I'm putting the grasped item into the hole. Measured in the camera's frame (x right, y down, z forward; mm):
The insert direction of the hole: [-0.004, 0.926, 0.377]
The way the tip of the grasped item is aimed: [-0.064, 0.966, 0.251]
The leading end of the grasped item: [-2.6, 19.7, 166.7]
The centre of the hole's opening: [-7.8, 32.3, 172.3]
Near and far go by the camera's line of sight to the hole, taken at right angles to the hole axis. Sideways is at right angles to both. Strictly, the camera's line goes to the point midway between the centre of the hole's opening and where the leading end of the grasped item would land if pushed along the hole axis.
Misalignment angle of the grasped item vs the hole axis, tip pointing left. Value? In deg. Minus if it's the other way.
4

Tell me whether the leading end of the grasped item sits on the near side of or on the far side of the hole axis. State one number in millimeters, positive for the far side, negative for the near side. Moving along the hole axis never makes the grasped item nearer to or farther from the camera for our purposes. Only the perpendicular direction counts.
-0.6

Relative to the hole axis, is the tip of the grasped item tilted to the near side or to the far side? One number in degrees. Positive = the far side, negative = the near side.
-7

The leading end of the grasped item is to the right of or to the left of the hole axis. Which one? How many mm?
Right, 5.2 mm
